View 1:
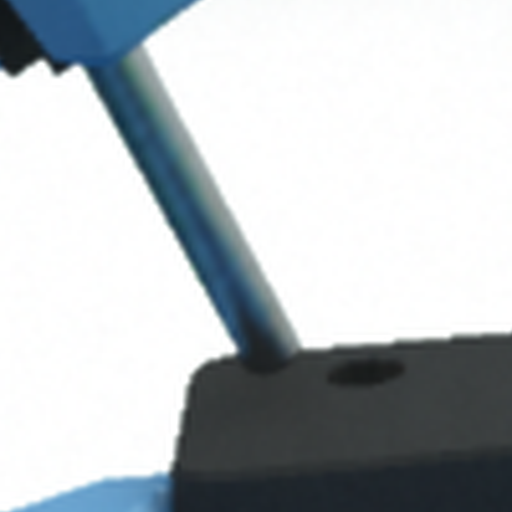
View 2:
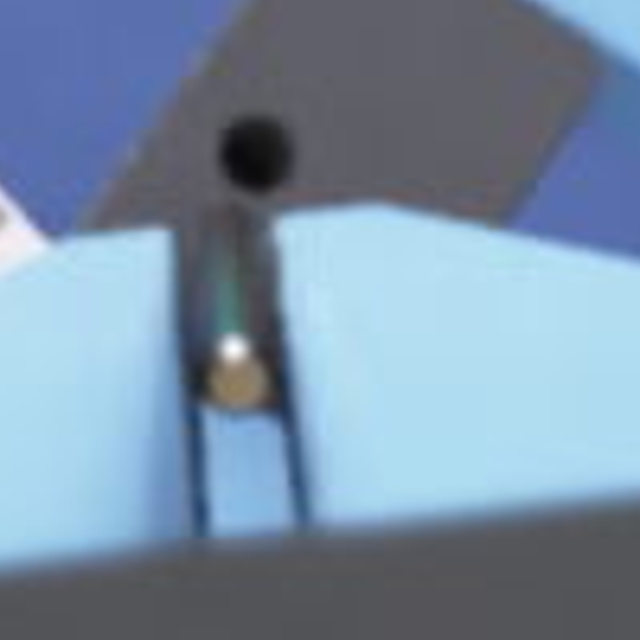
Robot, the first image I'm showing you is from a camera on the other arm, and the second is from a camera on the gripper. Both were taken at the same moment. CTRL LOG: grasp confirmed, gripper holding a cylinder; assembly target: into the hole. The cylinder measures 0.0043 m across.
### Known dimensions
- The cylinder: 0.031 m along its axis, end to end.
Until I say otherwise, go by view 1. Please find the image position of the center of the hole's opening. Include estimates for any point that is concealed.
(363, 371)
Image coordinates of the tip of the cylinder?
(277, 361)
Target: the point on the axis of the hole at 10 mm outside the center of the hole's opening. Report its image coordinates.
(350, 227)
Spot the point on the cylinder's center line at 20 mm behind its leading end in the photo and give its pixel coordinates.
(137, 101)
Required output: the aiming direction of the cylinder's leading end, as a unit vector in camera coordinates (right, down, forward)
[0.39, 0.83, 0.41]
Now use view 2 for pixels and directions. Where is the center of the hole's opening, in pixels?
(258, 154)
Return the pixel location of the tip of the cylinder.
(226, 232)
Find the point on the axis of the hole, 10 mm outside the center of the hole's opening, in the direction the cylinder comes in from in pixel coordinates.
(281, 135)
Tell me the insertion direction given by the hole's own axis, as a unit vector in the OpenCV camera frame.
[-0.18, 0.20, 0.96]
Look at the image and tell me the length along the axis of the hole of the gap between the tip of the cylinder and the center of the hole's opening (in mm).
1.6 mm
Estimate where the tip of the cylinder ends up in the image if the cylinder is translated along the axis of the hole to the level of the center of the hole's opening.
(223, 234)
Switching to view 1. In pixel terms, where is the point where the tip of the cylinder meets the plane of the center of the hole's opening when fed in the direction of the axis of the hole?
(279, 384)
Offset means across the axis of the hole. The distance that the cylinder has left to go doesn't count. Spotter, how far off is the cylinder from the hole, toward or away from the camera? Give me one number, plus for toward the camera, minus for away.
+0.9 mm
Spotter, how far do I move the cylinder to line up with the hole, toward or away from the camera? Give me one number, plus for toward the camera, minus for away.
-0.9 mm
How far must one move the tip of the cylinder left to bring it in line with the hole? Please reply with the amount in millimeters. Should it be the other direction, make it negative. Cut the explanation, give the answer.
-5.6
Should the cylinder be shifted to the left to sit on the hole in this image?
No
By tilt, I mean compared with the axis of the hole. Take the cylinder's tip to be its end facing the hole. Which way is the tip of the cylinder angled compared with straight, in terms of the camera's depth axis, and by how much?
Away from the camera, 6°
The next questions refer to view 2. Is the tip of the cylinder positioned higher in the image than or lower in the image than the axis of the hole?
lower
